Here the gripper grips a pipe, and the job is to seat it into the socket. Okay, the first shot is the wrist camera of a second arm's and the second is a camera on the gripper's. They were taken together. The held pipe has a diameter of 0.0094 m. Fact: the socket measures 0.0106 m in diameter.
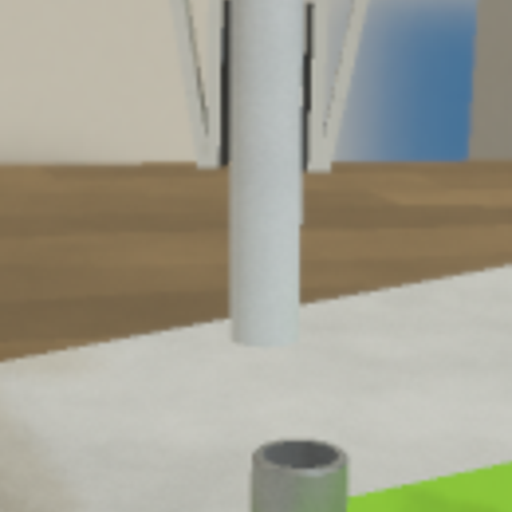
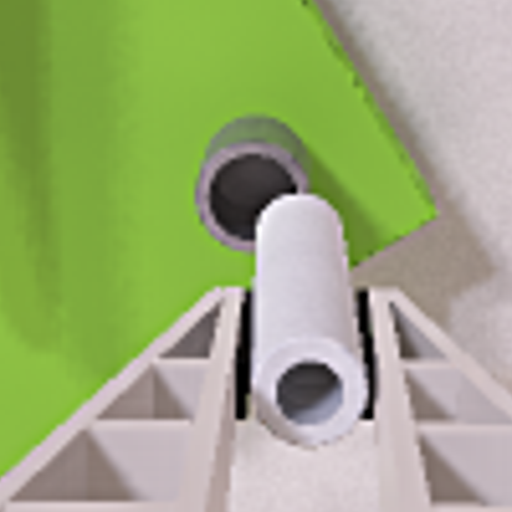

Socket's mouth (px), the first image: [300, 454]
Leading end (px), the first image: [264, 338]
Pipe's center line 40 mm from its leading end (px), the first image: [266, 40]
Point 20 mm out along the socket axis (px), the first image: [304, 315]
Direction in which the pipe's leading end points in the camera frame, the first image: [-0.02, 0.98, 0.22]
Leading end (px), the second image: [299, 235]
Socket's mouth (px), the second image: [253, 197]
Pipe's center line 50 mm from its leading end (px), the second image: [309, 389]
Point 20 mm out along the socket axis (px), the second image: [248, 240]
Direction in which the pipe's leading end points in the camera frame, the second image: [-0.02, -0.26, 0.97]
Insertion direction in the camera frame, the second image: [0.00, -0.26, 0.97]
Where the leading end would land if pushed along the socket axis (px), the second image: [299, 200]
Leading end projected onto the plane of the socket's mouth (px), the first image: [261, 452]
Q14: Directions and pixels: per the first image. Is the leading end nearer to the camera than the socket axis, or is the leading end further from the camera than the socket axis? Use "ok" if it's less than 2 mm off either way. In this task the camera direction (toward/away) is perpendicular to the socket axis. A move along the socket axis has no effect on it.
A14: ok
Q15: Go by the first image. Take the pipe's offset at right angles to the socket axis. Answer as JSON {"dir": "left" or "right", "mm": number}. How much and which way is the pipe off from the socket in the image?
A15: {"dir": "left", "mm": 5.4}
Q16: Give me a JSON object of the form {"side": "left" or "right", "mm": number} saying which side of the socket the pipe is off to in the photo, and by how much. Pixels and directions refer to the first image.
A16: {"side": "left", "mm": 5.4}
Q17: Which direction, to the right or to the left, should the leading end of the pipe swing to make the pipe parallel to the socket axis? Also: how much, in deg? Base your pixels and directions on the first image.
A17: Left, 1°
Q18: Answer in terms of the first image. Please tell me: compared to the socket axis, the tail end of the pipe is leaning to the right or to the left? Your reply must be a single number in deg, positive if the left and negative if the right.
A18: 1
